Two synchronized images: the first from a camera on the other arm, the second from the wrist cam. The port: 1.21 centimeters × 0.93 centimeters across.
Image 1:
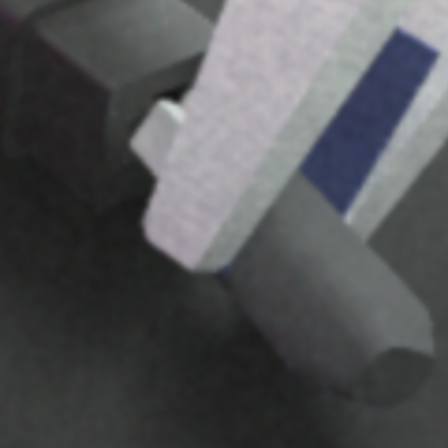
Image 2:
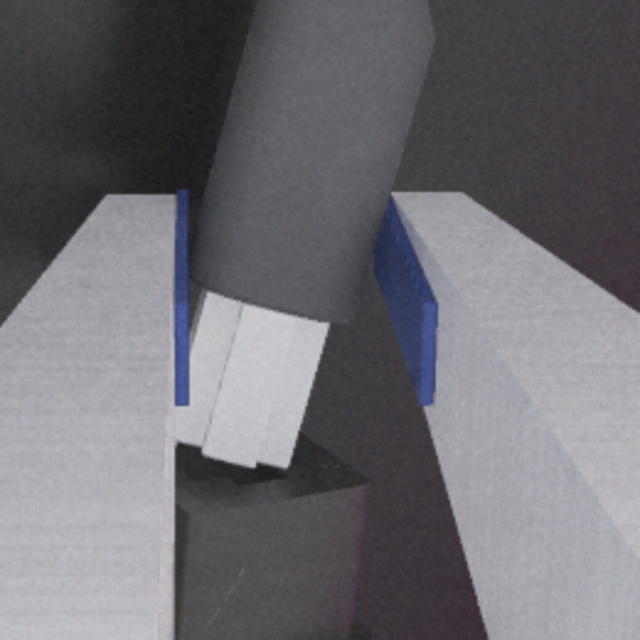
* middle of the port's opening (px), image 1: [164, 126]
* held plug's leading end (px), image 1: [176, 130]
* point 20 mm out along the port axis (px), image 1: [275, 213]
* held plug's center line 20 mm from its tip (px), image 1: [260, 226]
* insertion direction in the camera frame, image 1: [-0.52, -0.59, 0.62]
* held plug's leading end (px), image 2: [225, 443]
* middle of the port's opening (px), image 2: [230, 456]
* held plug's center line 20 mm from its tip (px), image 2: [281, 244]
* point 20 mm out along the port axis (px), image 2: [249, 257]
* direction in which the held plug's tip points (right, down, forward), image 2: [-0.26, 0.96, 0.14]
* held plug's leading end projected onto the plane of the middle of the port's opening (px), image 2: [224, 457]
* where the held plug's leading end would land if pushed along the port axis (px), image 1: [168, 124]
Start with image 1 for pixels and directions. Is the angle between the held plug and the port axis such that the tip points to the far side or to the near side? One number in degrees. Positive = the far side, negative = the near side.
9
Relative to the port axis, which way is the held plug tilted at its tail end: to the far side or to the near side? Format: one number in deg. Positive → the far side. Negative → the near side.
-9
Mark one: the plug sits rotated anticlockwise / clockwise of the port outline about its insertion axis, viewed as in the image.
clockwise
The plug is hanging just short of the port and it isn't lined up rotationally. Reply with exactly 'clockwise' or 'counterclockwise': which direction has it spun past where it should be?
clockwise
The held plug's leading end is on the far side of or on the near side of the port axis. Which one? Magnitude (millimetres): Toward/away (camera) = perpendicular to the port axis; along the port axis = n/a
far side, 0.5 mm
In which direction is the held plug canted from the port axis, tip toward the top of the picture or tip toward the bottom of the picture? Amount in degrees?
up, 8°
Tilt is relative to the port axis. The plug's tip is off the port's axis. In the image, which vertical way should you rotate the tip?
Down
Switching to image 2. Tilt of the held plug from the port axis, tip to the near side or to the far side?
near side
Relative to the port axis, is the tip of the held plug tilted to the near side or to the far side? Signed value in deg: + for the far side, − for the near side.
-6
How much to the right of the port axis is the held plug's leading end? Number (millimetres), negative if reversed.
-0.6
